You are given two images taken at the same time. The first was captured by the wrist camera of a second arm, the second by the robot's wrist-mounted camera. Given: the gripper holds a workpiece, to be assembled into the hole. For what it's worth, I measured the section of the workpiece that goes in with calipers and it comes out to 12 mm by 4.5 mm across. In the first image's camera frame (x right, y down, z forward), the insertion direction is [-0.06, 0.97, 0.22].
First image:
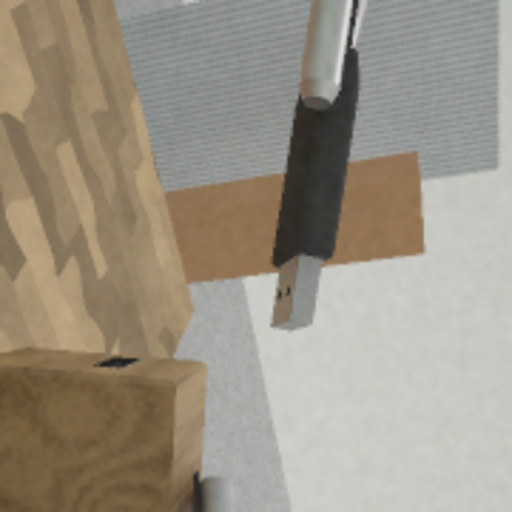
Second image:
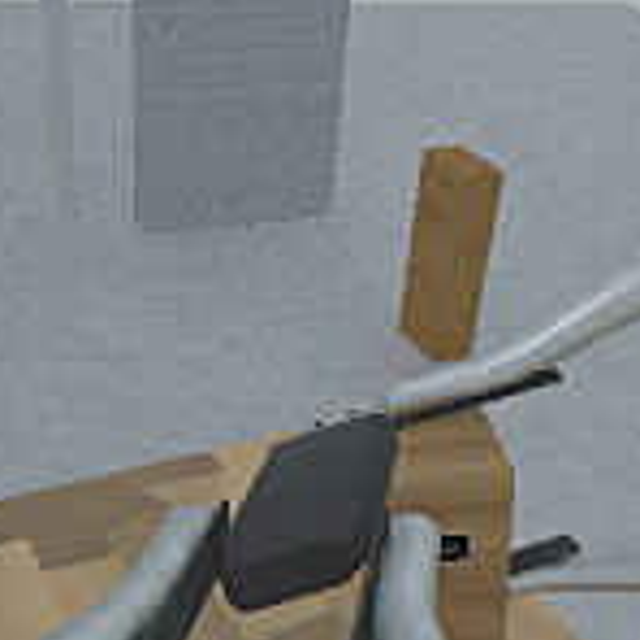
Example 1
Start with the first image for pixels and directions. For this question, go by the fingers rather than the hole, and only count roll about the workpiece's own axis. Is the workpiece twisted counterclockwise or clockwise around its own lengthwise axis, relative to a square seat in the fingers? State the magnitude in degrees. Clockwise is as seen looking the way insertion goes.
counterclockwise, 20.6 degrees
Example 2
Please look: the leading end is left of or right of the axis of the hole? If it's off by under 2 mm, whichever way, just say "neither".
right
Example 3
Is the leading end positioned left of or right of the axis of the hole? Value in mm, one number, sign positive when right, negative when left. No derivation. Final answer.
30.2
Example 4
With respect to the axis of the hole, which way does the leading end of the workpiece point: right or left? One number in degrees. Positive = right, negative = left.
-5.7
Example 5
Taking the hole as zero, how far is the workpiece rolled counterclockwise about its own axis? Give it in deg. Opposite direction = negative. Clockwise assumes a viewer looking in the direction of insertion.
20.6
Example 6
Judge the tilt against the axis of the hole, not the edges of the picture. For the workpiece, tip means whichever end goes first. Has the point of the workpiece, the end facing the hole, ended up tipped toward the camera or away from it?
Toward the camera
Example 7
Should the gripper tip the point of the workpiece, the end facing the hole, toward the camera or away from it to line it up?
Away from it
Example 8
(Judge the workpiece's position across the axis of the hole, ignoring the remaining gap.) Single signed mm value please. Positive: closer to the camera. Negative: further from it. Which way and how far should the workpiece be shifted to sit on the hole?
9.9
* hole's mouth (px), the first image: (117, 362)
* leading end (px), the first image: (290, 326)
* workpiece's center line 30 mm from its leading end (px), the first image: (315, 164)
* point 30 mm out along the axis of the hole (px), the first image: (122, 177)
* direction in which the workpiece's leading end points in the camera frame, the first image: [-0.15, 0.99, 0.00]
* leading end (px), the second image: (345, 419)
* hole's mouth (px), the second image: (432, 549)
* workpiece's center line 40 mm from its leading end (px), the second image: (299, 540)
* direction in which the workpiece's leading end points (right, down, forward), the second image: [0.04, -0.36, 0.93]
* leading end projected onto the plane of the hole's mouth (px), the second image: (341, 400)
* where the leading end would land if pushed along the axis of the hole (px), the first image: (287, 364)
